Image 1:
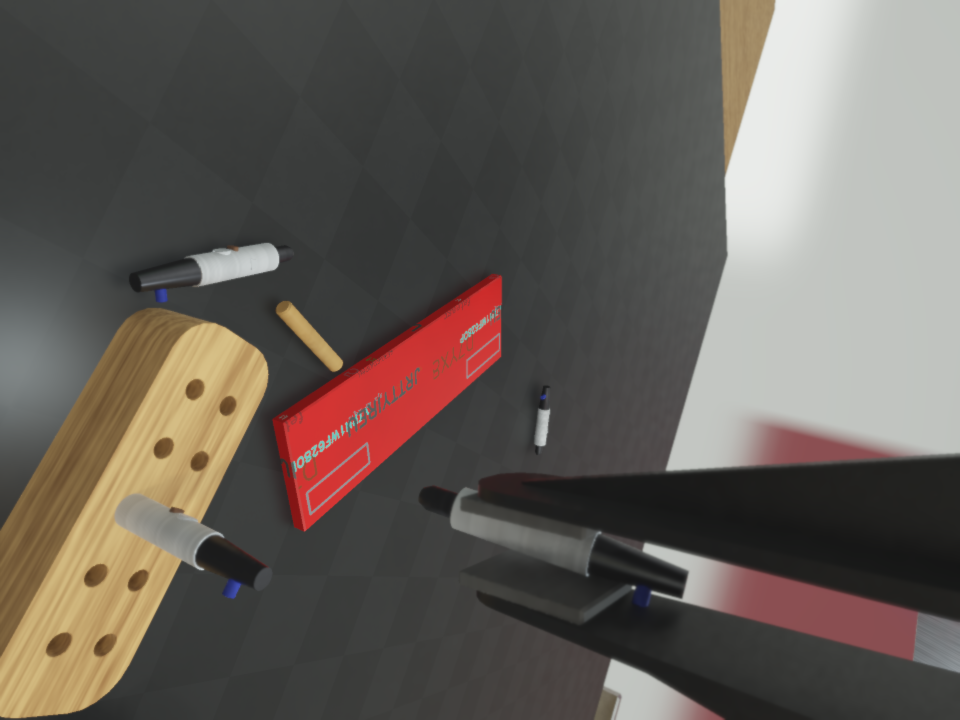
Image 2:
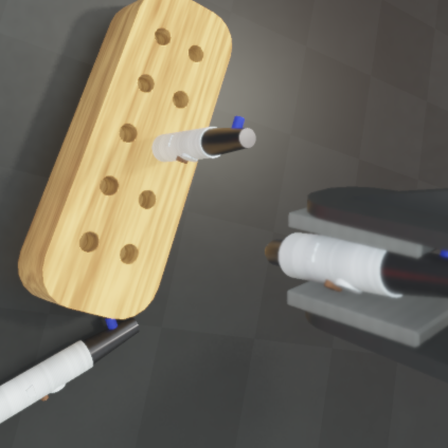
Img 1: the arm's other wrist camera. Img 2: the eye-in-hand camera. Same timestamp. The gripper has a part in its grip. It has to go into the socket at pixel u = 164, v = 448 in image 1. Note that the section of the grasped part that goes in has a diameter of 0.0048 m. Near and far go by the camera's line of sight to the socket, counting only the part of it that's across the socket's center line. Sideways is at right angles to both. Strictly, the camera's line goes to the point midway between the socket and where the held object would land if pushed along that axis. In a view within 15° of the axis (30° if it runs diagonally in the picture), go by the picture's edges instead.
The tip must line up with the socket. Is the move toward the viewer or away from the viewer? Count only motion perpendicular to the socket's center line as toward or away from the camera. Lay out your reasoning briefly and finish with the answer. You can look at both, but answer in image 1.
Image 1: tip at (422, 495), socket at (164, 448)
Image 2: tip at (271, 251), socket at (147, 199)
Let g be the gap along the axis, d the offset away from image 1's camera, and s the offset downward in image 1
s ≈ -11.0 mm
In image 1 it looks 45.1 mm out along the axis: 0.66 g + 0.75 d + 0.04 s = 45.1
In image 2 it looks 23.6 mm out along the axis: 0.44 g - 0.86 d + 0.27 s = 23.6
Solving: g = 65.8 mm, d = 2.8 mm
=> Toward

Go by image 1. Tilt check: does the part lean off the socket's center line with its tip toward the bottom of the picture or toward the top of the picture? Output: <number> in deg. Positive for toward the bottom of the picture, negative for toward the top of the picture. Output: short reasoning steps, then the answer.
Tip at (422, 495)
30 mm back along its center line: (570, 545)
If it were straight, that would be at (567, 549)
The difference has a component of 5.6 px toward the top of the picture
At about 5.89 px/mm, that's 5.6 / 5.89 = 1.0 mm
Its rear end leans asin(1.0 / 30) = 2° that way, so its tip points toward the bottom of the picture
=> 2

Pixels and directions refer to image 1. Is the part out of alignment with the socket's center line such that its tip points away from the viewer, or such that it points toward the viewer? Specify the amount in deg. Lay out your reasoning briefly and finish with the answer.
Tip at (422, 495)
30 mm back along its center line: (570, 545)
If it were straight, that would be at (567, 549)
The difference has a component of 1.8 px away from the viewer
At about 1.43 px/mm, that's 1.8 / 1.43 = 1.3 mm
Its rear end leans asin(1.3 / 30) = 2° that way, so its tip points toward the viewer
=> 2° toward

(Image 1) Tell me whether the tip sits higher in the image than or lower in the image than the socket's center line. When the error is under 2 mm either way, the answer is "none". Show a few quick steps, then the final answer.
Tip at (422, 495), socket at (164, 448)
Gap along the axis ≈ 65.5 mm
Pushed straight in, it lands at (195, 408)
Its miss has a component of 48.6 px toward the top of the picture
Scale that way ≈ 4.41 px/mm
Offset = 48.6 / 4.41 = 11.0 mm
=> Higher
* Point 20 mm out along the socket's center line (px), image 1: (223, 474)
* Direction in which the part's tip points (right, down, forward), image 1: [-0.89, -0.21, 0.40]
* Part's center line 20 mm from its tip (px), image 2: (337, 261)
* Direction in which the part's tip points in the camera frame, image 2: [-0.59, 0.13, 0.80]
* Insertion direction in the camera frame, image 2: [-0.63, 0.14, 0.77]
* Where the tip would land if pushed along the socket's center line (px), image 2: (125, 236)

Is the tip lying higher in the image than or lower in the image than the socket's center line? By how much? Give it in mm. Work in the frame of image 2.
10.0 mm lower
